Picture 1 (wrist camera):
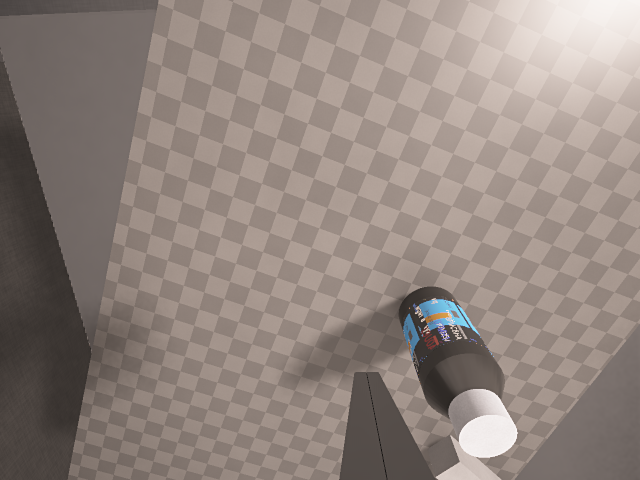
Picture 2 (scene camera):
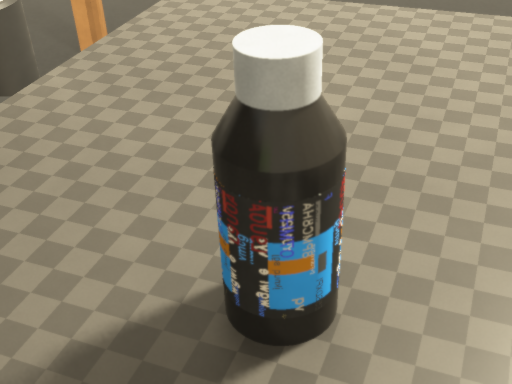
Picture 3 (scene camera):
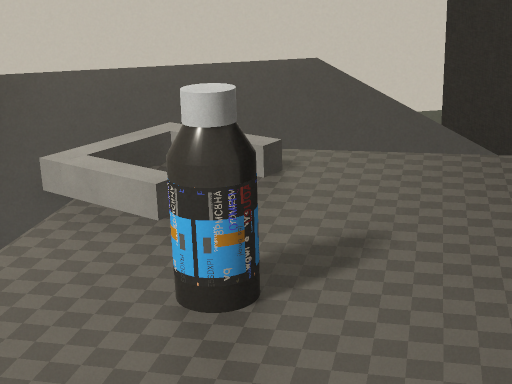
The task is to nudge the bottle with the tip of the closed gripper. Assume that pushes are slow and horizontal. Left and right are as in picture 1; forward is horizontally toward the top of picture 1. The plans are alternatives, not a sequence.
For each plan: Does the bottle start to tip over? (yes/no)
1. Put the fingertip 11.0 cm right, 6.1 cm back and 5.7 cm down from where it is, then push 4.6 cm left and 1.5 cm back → yes
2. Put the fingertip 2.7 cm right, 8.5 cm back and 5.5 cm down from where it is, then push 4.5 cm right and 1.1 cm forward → yes
